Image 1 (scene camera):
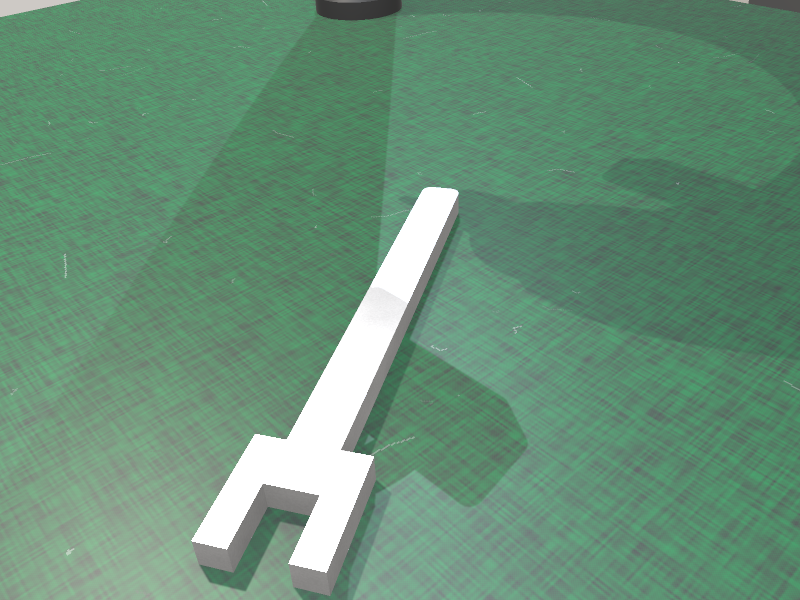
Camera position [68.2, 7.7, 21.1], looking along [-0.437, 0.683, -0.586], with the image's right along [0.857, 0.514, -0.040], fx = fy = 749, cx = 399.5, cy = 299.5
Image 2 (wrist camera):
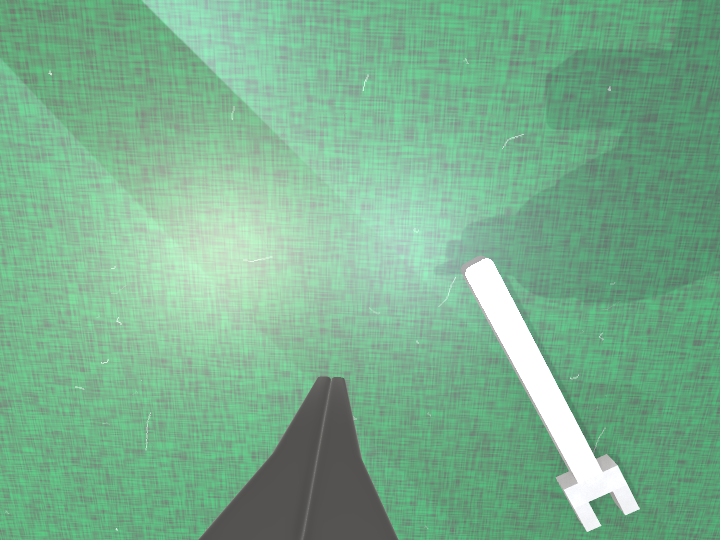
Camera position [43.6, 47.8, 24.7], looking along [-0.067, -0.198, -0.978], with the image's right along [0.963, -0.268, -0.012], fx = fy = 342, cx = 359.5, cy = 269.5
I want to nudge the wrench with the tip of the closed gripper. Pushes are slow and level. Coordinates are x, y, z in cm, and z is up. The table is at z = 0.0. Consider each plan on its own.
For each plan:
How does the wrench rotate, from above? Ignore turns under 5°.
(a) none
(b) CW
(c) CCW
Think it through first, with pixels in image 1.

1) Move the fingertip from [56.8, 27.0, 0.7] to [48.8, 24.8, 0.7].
Center of mass: [369, 345]
Path: [422, 384] to [234, 353]
Looking along the push, its line passes 2.0 cm left of the center of mass.
Pushing on the left turns it clockwise.
Answer: b

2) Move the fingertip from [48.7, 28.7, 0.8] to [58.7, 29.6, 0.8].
Center of mass: [369, 345]
Path: [289, 304] to [493, 358]
Looking along the push, its line passes 1.0 cm left of the center of mass.
Pushing on the left turns it clockwise.
Answer: b

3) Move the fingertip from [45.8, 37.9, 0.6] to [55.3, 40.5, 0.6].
Center of mass: [369, 345]
Path: [349, 207] to [523, 225]
Looking along the push, its line passes 11.5 cm left of the center of mass.
Pushing on the left turns it clockwise.
Answer: b

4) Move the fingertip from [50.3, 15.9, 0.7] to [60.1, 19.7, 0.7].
Center of mass: [369, 345]
Path: [94, 518] to [400, 554]
Looking along the push, its line passes 10.3 cm right of the center of mass.
Pushing on the right turns it counterclockwise.
Answer: c

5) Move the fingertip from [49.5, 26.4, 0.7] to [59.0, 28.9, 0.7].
Center of mass: [369, 345]
Path: [270, 338] to [492, 373]
Looking along the push, its line passes 0.7 cm right of the center of mass.
Pushing on the right turns it counterclockwise.
Answer: c
